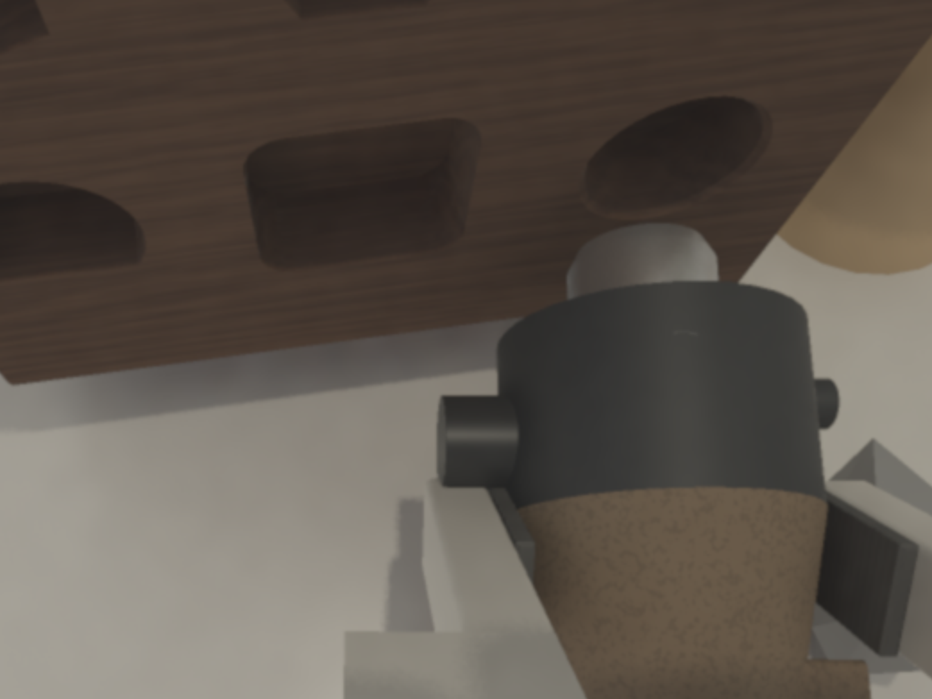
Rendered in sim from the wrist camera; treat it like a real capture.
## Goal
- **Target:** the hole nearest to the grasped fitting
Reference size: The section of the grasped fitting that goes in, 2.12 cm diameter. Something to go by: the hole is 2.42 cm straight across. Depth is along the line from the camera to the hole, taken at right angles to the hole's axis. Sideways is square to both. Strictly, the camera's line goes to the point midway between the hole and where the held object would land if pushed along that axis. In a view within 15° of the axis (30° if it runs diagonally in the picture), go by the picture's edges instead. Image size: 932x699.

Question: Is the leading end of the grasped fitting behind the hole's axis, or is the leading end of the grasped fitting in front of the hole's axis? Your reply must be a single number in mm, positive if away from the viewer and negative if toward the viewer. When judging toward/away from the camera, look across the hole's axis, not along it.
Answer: 10
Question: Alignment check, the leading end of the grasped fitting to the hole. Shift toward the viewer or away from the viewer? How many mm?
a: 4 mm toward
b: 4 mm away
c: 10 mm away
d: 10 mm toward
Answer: d
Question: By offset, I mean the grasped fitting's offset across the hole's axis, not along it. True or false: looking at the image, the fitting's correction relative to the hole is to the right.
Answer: True
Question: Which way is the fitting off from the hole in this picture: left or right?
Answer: left
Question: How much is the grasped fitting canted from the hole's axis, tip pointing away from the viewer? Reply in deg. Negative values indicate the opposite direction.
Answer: -1
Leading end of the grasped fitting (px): (639, 253)
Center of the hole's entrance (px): (672, 163)
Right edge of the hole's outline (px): (765, 129)
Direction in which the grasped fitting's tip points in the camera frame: [0.01, -0.98, 0.20]
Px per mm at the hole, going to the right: 7.9
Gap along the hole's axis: 6 mm
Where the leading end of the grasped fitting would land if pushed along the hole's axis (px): (629, 217)
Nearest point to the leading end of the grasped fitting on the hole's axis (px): (684, 202)
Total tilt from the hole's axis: 10°
